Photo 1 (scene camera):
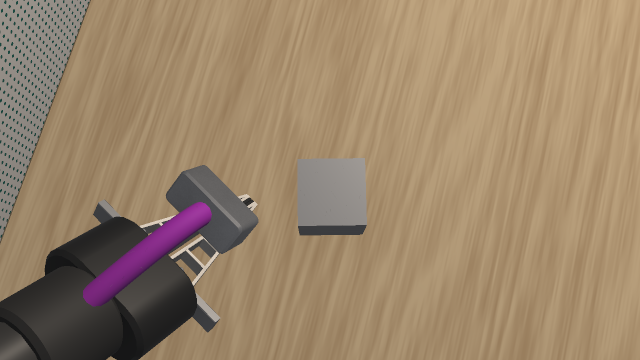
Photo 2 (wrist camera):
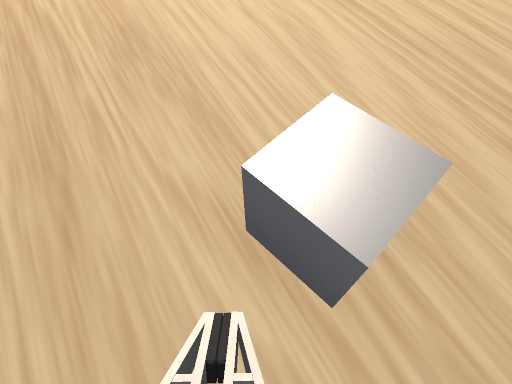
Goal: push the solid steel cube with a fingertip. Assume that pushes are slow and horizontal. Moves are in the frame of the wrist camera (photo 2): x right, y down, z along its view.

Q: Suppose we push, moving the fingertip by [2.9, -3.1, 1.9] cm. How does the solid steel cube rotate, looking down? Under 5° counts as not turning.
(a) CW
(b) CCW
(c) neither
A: c

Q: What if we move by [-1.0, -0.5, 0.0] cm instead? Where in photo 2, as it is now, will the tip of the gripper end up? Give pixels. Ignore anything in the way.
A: [190, 304]

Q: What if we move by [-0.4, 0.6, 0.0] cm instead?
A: [210, 340]

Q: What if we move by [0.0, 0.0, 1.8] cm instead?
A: [228, 300]

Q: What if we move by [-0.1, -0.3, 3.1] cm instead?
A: [230, 283]
